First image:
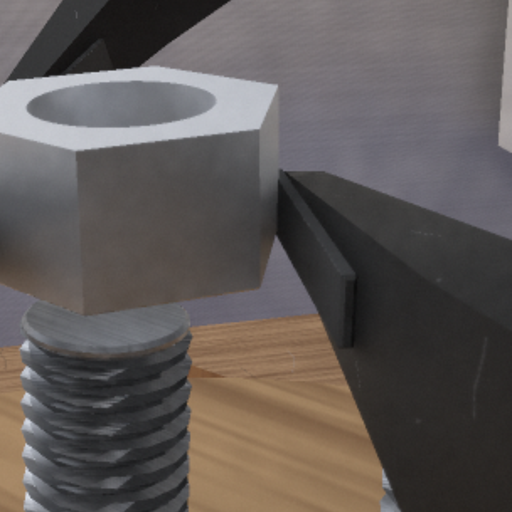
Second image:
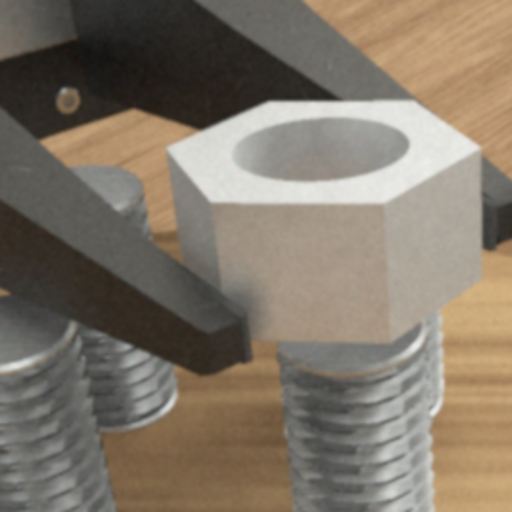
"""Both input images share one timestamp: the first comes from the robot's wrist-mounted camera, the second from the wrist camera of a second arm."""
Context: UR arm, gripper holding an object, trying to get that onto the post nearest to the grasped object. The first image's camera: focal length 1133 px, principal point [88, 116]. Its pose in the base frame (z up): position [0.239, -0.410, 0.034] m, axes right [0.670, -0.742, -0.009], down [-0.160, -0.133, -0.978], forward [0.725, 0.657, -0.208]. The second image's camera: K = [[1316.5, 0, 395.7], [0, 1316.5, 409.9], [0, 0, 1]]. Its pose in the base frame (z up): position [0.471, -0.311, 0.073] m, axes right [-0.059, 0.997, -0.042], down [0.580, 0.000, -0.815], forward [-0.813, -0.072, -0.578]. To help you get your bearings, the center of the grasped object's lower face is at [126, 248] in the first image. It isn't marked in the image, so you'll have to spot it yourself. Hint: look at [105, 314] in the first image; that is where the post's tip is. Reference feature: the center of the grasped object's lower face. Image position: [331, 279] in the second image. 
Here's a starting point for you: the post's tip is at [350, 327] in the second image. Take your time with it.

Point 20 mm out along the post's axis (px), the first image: [104, 144]
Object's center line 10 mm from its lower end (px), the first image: [123, 163]
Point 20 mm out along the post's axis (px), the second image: [340, 183]
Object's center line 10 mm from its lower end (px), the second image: [325, 204]
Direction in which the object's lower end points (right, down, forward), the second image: [0.04, 0.85, 0.53]
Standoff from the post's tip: 8 mm
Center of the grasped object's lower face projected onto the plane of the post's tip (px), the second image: [335, 334]
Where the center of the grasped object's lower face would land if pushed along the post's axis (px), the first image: [126, 314]
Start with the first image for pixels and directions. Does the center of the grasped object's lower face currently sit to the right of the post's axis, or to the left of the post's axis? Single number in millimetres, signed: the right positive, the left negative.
+2
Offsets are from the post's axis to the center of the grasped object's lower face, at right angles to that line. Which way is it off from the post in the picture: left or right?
Right
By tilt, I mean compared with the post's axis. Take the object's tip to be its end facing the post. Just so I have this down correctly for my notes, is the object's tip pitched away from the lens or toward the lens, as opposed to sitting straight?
Away
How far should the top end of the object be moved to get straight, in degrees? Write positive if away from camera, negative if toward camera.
+2.7°
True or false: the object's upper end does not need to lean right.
false
